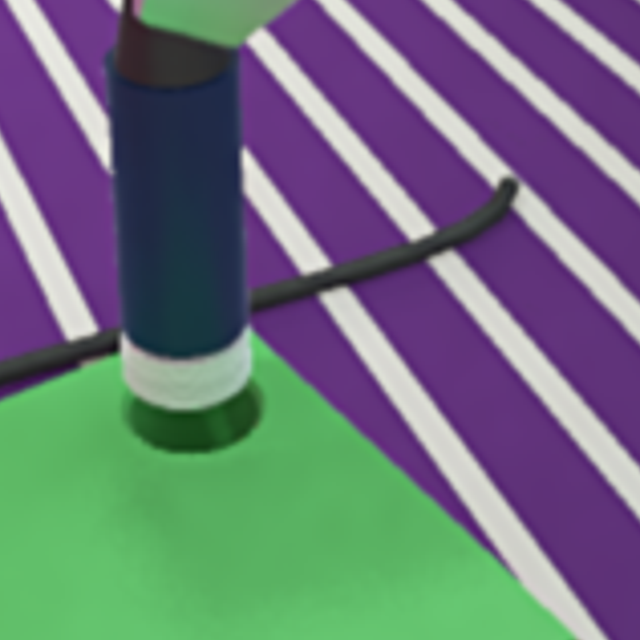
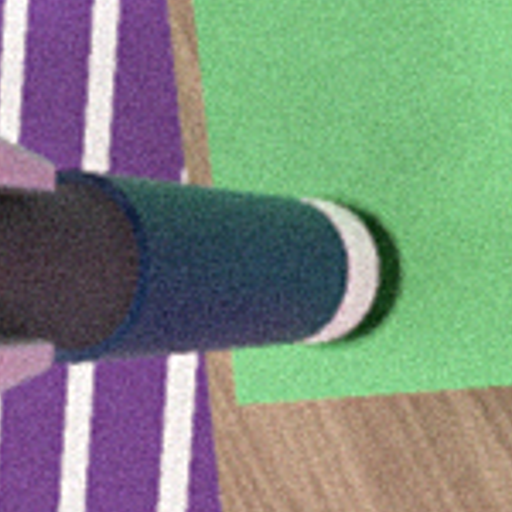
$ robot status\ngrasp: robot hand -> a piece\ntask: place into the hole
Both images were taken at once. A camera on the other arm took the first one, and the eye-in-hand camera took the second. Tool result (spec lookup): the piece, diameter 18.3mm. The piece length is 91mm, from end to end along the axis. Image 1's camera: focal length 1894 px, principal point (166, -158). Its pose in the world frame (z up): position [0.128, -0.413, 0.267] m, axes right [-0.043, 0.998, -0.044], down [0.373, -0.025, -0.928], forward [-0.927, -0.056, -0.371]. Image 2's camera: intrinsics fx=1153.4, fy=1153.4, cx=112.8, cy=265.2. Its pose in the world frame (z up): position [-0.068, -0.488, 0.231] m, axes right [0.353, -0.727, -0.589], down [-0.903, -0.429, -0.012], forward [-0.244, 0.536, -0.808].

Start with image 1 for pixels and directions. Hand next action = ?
Shift the piece 0.6 mm right and 0.5 mm away from the camera. Then push it straight in.
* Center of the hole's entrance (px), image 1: (193, 405)
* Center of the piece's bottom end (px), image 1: (187, 372)
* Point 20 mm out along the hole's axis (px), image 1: (187, 289)
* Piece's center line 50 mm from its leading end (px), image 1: (172, 64)
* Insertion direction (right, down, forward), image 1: [0.04, 0.93, 0.37]
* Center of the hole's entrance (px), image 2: (329, 273)
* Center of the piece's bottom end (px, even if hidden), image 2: (314, 271)
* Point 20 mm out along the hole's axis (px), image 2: (256, 272)
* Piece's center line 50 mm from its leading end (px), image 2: (75, 266)
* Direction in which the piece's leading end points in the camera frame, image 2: [0.59, 0.01, 0.81]
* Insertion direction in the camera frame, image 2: [0.59, 0.01, 0.81]
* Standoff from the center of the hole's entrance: 6.3 mm
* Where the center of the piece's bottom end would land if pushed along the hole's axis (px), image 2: (335, 271)
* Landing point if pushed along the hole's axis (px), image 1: (188, 408)
